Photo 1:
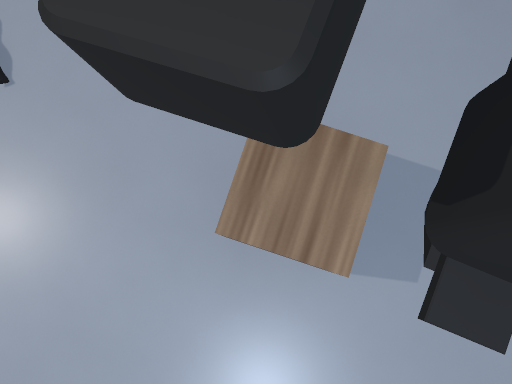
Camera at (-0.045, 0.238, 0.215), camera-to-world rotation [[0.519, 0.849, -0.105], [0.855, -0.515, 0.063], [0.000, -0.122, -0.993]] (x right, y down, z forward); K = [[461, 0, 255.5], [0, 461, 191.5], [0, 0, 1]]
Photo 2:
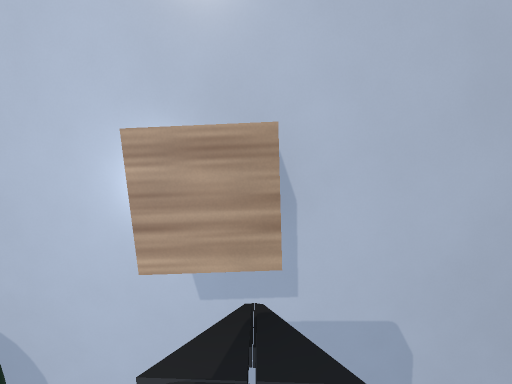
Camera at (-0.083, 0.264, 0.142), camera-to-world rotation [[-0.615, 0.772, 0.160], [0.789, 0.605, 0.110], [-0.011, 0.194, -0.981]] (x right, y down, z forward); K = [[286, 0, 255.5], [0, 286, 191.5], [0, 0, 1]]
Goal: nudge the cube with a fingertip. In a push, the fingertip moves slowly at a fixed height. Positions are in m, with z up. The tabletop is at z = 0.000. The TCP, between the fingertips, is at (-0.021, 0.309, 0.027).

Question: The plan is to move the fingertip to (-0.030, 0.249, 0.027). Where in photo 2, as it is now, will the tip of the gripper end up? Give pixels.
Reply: (153, 214)

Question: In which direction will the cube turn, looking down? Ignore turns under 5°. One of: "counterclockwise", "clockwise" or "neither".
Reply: clockwise

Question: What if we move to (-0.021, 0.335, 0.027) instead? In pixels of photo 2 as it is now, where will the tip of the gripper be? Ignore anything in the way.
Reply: (299, 343)

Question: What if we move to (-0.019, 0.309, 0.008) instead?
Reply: (251, 292)

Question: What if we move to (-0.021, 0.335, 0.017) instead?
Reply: (296, 329)

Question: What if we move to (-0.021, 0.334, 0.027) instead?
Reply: (297, 341)

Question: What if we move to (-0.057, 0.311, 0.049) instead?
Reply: (318, 279)
